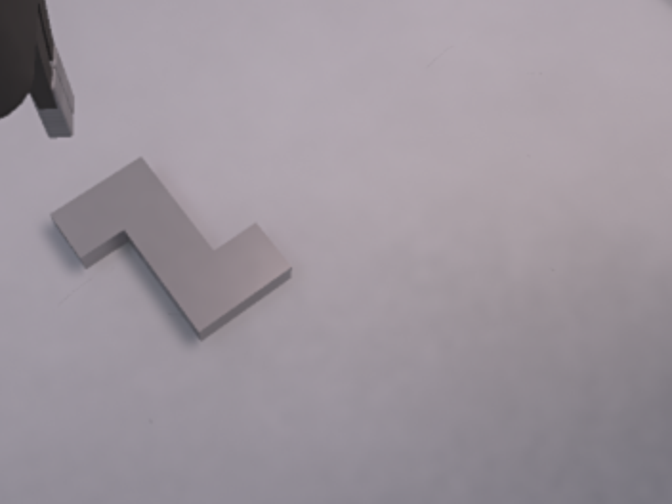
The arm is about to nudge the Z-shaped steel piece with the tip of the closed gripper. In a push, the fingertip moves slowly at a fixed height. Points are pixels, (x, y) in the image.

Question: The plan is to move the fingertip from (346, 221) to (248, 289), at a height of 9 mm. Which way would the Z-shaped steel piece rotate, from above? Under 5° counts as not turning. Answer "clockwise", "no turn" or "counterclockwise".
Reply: clockwise

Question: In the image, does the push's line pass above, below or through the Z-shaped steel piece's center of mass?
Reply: Below it

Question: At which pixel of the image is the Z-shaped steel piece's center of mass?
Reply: (170, 246)

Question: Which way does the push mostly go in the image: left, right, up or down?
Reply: left
